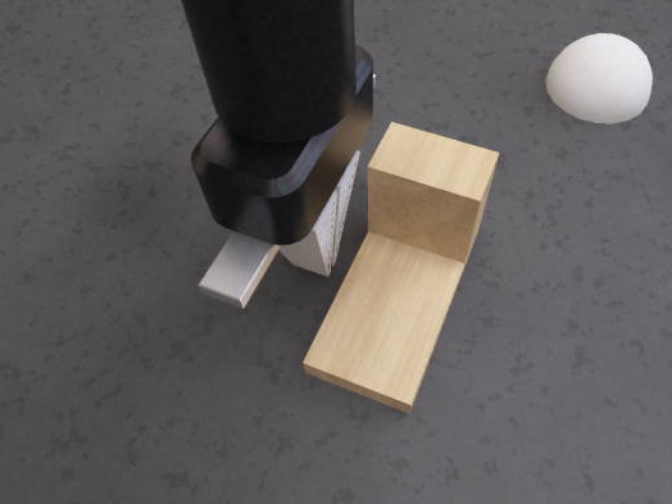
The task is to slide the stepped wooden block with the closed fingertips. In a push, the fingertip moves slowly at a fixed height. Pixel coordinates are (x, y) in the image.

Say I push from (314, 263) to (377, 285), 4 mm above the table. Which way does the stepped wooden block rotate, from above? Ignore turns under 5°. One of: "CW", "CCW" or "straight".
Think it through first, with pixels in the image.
In the image, it goes mostly right.
The center of mass is at (414, 241). Projected to the push's height, it's at (412, 260).
The push's line passes below the center of mass.
Pushing right, below the center of mass, turns it counterclockwise.
Answer: CCW
